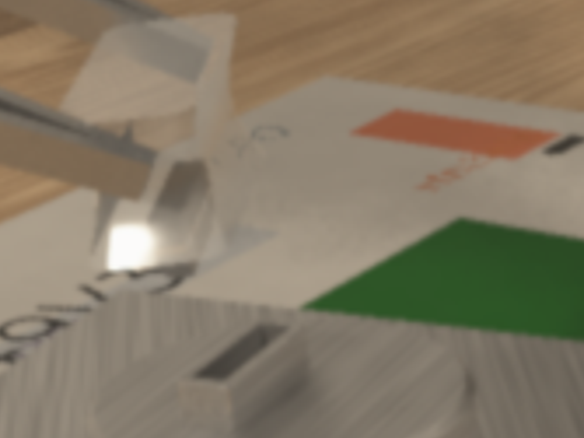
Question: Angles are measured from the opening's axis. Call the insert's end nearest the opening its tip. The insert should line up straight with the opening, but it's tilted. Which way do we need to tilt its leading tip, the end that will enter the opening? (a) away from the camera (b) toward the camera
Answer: b

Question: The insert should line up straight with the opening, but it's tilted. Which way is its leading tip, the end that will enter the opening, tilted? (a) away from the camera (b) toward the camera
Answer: a

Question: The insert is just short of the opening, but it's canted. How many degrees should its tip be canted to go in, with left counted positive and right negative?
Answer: +6°

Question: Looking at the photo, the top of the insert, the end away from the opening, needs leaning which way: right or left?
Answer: right

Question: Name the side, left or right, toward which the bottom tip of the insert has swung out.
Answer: right

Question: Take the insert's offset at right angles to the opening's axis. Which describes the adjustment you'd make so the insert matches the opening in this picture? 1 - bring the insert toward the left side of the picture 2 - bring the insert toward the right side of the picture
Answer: 2

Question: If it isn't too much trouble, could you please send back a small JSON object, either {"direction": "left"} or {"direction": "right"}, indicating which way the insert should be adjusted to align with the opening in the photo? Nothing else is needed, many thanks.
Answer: {"direction": "right"}

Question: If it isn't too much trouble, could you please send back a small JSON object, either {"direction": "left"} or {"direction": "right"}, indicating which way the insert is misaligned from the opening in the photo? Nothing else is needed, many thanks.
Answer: {"direction": "left"}

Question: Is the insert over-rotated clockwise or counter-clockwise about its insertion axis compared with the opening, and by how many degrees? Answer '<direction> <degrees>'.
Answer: counter-clockwise 18

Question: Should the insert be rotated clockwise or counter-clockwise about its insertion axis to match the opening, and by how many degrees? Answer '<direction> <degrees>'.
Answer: clockwise 18
